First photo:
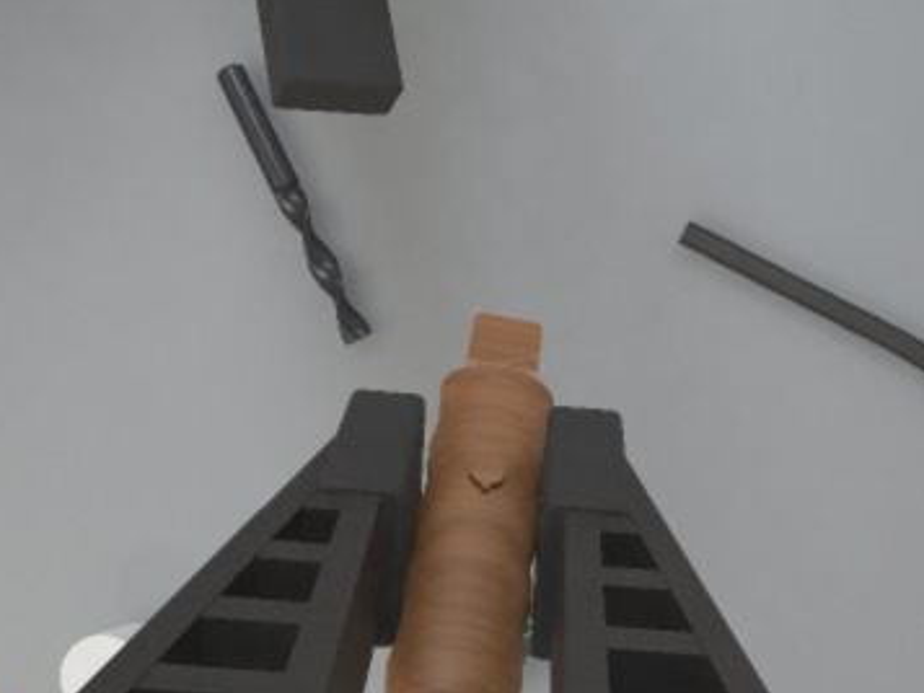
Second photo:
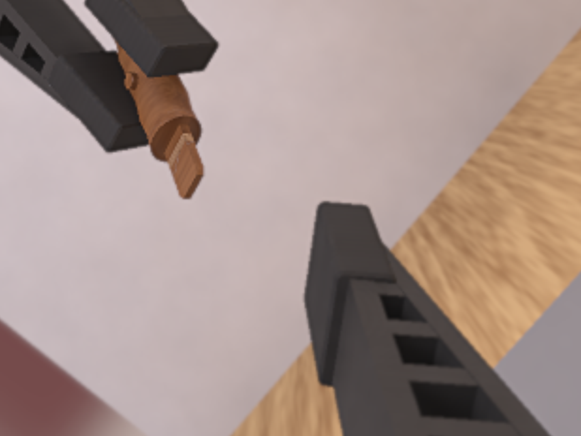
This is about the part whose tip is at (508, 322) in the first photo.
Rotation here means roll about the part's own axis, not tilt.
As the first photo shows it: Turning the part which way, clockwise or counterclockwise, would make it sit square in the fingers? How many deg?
5° counterclockwise

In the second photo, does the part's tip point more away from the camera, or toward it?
toward
